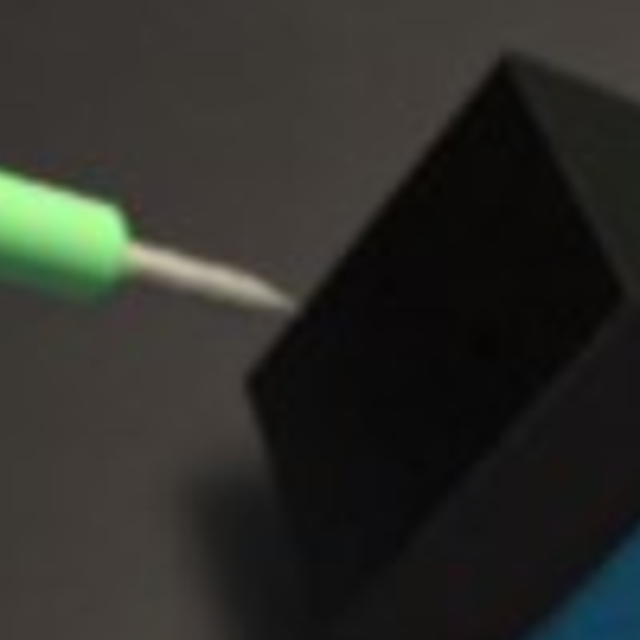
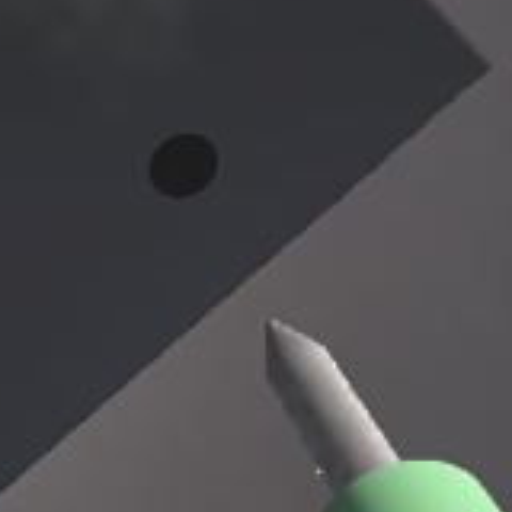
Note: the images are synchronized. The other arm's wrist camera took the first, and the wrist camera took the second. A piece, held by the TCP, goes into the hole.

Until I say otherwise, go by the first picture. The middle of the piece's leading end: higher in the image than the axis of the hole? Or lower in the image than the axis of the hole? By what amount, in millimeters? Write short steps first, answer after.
Tip at (295,309), hole at (480,351)
Gap along the axis ≈ 29.9 mm
Pushed straight in, it lands at (477,361)
Its miss has a component of 9.8 px down in the image
Scale that way ≈ 7.55 px/mm
Offset = 9.8 / 7.55 = 1.3 mm
Final answer: lower, 1.3 mm
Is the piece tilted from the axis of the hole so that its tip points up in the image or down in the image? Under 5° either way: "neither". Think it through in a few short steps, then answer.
Tip at (295,309)
30 mm back along its center line: (84,250)
If it were straight, that would be at (84,250)
The difference has a component of 0.0 px down in the image
At about 8.72 px/mm, that's 0.0 / 8.72 = 0.0 mm
Its back end leans asin(0.0 / 30) = 0° that way
Final answer: neither
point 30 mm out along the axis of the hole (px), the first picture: (297,299)
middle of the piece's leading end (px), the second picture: (270,324)
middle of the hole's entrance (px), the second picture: (183,166)
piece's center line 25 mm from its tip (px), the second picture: (381,503)
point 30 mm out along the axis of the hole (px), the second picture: (274,310)
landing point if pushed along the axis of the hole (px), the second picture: (181,179)
